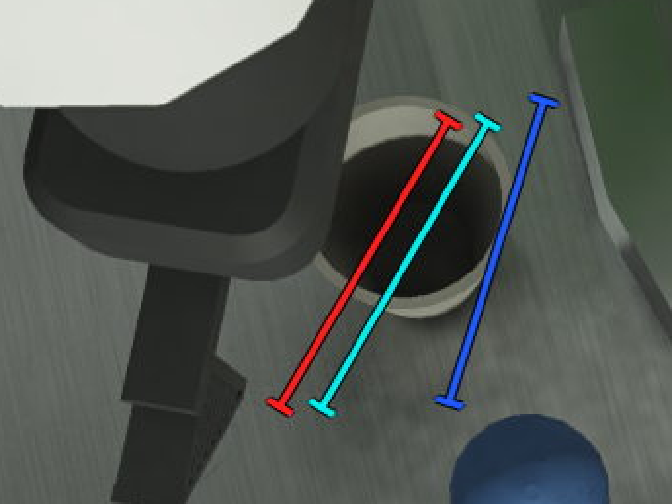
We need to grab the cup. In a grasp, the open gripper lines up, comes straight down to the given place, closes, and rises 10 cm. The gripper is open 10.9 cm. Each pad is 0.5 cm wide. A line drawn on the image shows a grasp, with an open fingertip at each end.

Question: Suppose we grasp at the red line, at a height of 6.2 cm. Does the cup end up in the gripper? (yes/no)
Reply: yes
